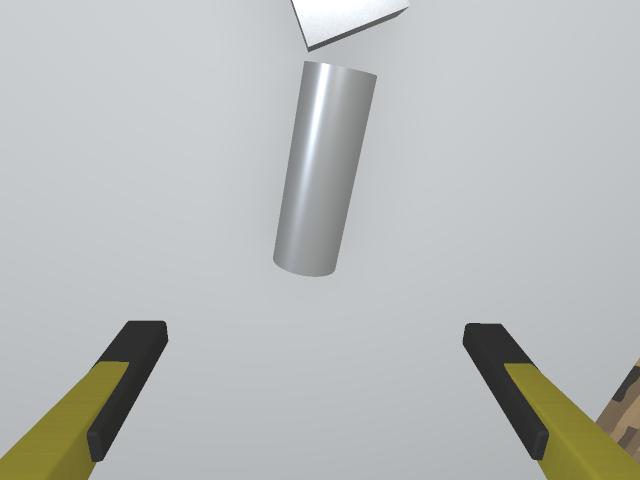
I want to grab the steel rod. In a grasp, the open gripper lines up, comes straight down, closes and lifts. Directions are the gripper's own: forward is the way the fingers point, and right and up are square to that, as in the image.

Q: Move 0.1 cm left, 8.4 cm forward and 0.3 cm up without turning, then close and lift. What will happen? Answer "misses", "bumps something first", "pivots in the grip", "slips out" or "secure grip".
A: slips out

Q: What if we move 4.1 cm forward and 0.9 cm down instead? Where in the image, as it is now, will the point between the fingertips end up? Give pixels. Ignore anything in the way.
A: (314, 293)

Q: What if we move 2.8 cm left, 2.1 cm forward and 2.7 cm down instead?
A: (232, 365)

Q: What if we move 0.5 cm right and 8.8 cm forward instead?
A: (323, 229)

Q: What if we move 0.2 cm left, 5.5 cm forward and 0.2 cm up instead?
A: (310, 251)

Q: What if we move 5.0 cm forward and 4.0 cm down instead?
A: (312, 347)

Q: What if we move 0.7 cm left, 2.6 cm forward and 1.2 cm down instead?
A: (293, 319)

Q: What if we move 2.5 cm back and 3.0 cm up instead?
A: (323, 271)
